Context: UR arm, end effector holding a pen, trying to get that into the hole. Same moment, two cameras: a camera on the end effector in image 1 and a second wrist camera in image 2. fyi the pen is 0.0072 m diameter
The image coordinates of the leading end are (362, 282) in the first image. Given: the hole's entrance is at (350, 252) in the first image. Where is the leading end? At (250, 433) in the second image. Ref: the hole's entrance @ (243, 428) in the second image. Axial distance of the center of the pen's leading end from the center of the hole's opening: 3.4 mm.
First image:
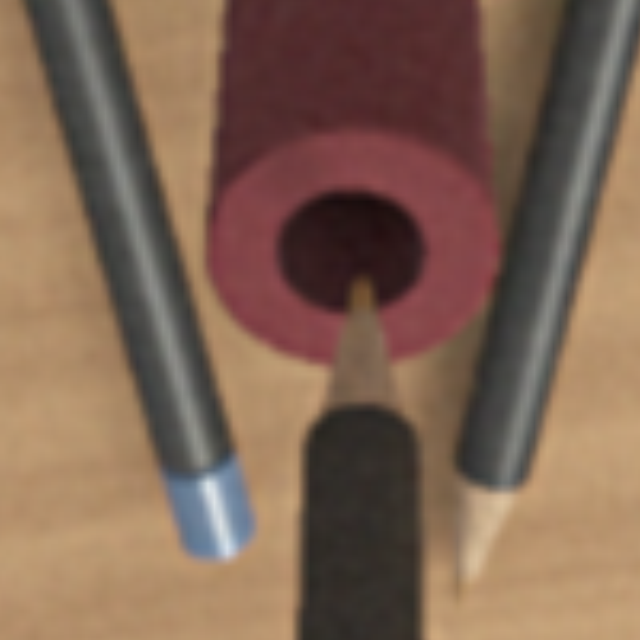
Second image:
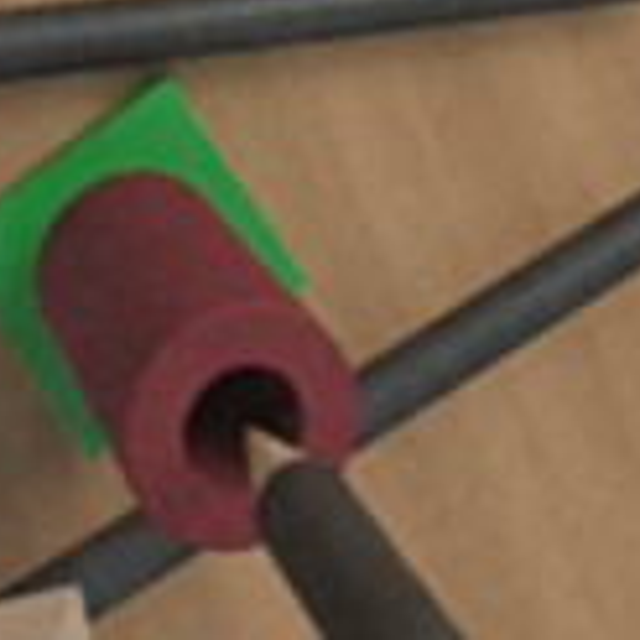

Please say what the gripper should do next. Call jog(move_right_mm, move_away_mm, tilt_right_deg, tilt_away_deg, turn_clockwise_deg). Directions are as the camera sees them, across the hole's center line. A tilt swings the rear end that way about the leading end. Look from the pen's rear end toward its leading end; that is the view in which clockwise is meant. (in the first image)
jog(-0.7, 0.1, 0, 0, 0)
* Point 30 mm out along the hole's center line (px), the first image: (349, 579)
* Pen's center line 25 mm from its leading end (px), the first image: (361, 556)
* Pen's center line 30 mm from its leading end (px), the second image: (352, 582)
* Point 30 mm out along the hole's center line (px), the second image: (343, 571)
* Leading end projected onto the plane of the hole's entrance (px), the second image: (240, 420)
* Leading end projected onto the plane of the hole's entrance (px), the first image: (362, 251)
